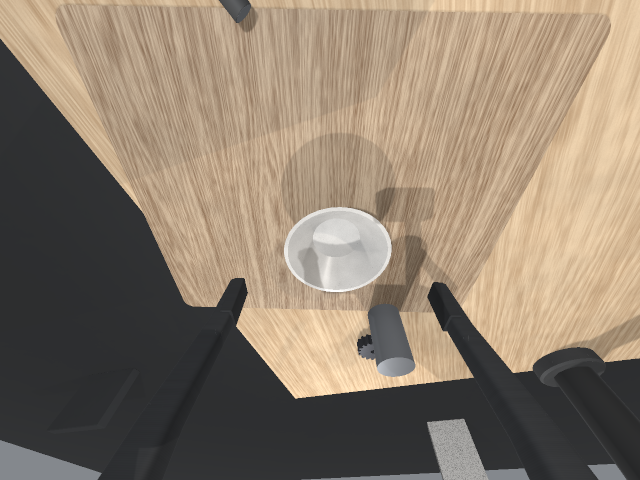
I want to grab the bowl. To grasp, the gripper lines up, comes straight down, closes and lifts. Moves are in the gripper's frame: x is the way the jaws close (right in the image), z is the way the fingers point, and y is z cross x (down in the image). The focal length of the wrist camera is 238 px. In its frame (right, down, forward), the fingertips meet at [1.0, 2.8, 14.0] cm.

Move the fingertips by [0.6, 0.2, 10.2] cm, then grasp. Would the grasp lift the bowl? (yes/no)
no
